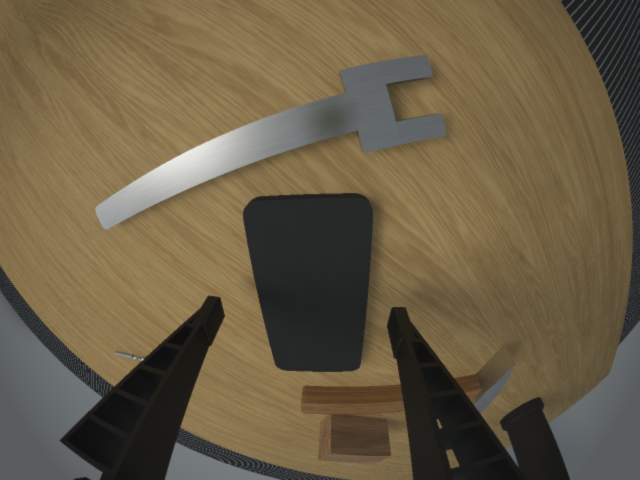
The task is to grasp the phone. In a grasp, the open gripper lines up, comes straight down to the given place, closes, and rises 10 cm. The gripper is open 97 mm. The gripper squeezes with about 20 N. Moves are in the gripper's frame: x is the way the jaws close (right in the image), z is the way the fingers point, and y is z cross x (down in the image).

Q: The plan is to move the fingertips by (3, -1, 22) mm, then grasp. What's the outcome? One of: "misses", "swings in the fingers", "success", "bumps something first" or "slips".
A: success
